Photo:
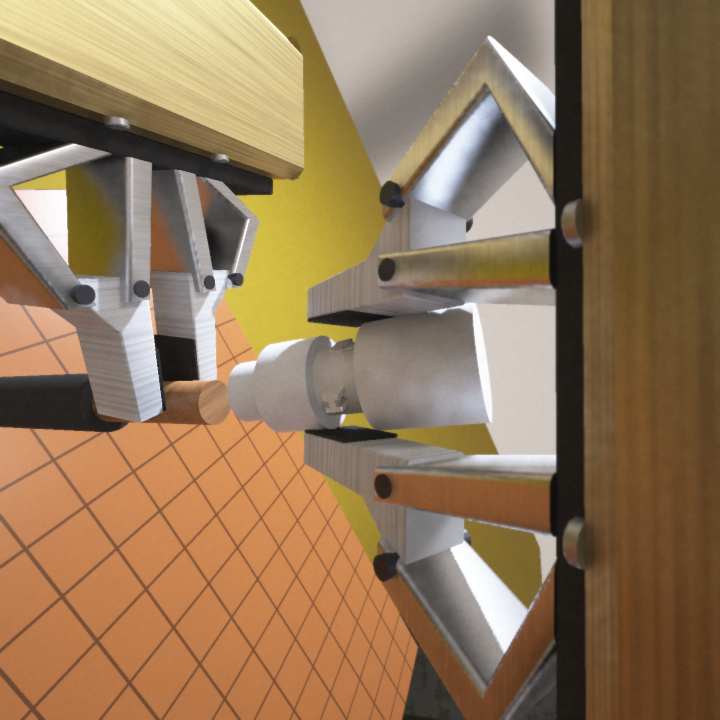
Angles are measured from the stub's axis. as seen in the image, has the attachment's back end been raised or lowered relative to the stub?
it's been raised.

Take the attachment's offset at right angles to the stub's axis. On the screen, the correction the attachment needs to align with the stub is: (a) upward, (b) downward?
(b) downward

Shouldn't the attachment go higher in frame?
No

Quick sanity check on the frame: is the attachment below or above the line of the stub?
Above

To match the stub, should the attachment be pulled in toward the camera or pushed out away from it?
Pulled in

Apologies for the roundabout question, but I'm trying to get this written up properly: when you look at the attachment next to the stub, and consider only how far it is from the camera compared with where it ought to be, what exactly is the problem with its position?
It's too far from the camera

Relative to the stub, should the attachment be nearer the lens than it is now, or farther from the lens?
Nearer
